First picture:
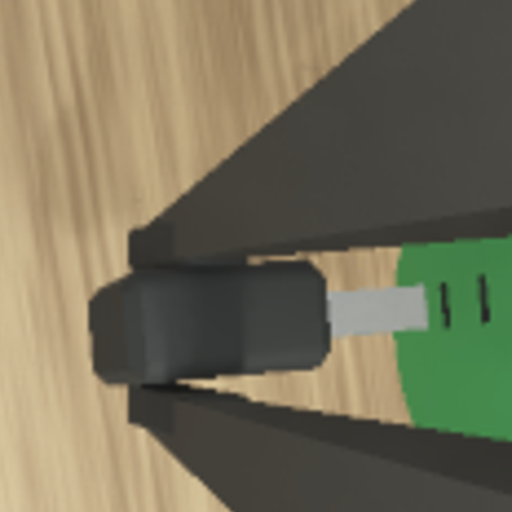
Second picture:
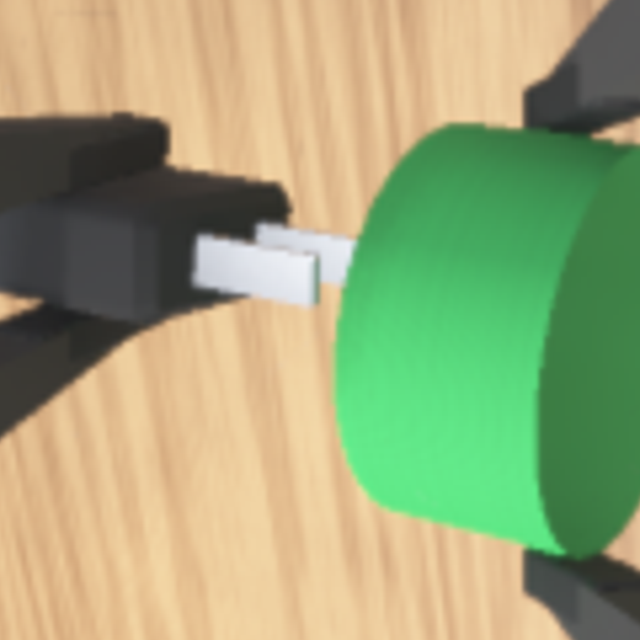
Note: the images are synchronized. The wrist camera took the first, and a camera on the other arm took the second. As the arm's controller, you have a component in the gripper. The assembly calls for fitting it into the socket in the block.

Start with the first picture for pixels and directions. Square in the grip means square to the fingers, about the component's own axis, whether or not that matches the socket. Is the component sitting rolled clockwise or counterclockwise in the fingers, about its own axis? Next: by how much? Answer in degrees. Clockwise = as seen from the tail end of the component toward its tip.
4° counterclockwise

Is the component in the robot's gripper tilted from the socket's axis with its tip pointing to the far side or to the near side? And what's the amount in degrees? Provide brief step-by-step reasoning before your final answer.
If it were straight, the component would be seen about 65° from end-on
It's seen about 65° from end-on
Its tail end leans 65 - 65 = 0°
Final answer: 0°

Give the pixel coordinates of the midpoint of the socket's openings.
(463, 302)

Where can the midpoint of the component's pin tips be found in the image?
(407, 309)

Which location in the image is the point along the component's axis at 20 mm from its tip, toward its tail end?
(283, 319)

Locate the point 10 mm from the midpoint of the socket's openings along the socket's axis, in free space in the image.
(405, 307)

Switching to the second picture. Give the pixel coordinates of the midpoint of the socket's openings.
(432, 279)

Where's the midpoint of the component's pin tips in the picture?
(347, 273)

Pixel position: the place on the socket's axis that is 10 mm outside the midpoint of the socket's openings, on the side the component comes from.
(363, 267)

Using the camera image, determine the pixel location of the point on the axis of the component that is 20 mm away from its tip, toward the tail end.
(217, 250)

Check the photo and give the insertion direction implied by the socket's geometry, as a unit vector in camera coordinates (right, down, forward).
[0.90, 0.17, -0.41]

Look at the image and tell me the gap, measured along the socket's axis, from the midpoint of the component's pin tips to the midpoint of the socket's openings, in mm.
10.9

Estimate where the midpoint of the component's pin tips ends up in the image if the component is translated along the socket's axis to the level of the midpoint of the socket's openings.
(422, 287)

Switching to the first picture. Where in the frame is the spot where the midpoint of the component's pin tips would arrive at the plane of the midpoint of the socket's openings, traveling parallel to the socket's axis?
(471, 304)

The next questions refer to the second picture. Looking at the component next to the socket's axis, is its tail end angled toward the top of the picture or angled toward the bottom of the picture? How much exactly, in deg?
0°

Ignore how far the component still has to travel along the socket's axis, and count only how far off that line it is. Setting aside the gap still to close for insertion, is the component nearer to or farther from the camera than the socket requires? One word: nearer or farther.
nearer

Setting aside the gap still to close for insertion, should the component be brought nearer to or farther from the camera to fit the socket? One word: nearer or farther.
farther
